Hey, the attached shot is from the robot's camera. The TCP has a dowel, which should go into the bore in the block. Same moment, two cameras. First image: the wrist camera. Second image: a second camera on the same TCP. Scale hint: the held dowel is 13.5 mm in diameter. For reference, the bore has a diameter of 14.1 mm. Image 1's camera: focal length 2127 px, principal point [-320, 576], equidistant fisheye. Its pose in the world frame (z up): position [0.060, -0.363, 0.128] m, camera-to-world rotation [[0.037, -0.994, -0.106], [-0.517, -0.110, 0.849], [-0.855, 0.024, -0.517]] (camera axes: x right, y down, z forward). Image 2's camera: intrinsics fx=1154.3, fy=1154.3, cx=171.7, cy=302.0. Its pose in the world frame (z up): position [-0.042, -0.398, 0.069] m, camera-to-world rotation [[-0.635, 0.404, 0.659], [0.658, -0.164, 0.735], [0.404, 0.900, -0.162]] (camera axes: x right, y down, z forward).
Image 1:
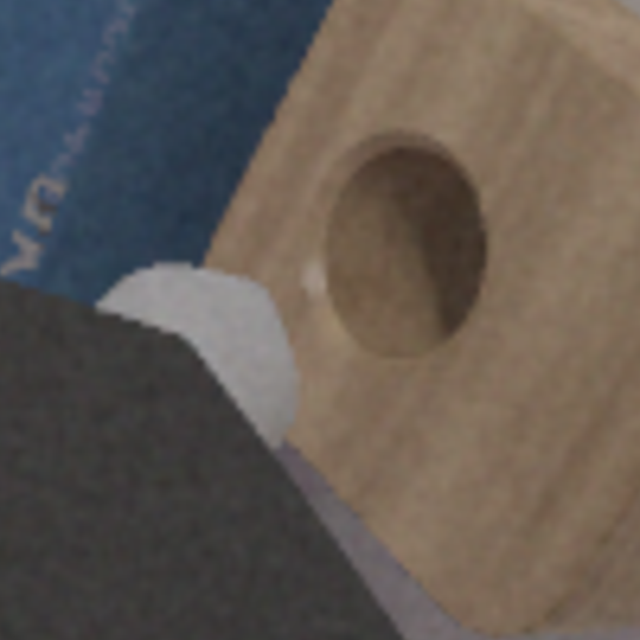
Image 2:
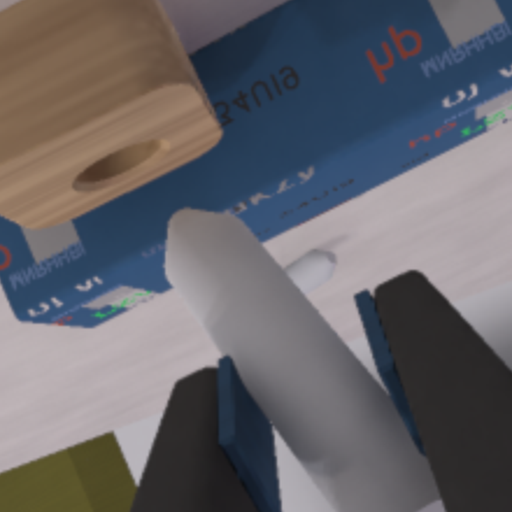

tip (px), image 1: [242, 311]
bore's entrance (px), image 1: [392, 251]
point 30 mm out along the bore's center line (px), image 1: [51, 211]
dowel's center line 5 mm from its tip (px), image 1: [212, 346]
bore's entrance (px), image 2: [121, 166]
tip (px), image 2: [182, 221]
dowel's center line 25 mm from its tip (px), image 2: [264, 327]
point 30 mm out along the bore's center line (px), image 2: [203, 347]
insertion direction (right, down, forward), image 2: [-0.40, -0.90, 0.16]
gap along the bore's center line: 12 mm
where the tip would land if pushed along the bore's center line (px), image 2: [150, 150]
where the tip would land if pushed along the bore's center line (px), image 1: [365, 321]

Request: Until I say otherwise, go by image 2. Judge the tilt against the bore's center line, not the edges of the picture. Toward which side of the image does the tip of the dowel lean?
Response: Left

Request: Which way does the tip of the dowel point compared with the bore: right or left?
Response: Left

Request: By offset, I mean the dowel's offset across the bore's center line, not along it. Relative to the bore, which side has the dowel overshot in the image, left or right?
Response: Right

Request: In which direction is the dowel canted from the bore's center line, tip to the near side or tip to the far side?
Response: far side

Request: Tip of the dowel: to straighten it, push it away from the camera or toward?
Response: Toward

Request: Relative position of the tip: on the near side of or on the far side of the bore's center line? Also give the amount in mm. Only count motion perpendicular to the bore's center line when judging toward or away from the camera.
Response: near side, 1 mm
